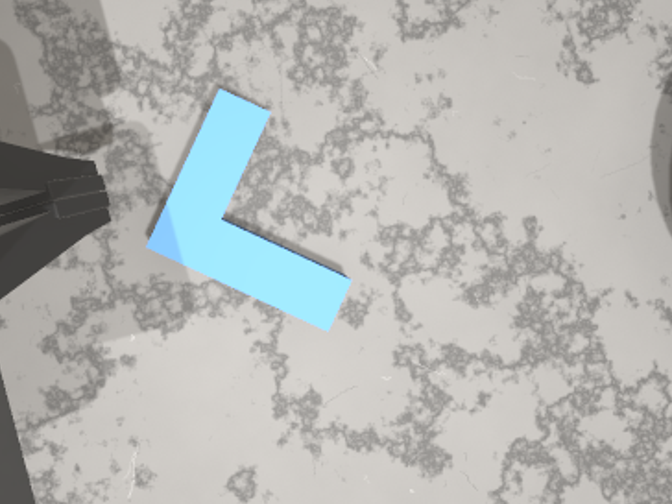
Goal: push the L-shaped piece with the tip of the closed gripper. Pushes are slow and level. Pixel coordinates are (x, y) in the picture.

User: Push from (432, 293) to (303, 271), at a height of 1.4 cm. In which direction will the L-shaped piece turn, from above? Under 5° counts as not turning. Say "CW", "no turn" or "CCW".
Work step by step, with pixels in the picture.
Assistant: In the picture, it goes mostly left.
The center of mass is at (238, 221).
The push's line passes below the center of mass.
Pushing left, below the center of mass, turns it clockwise.
Answer: CW
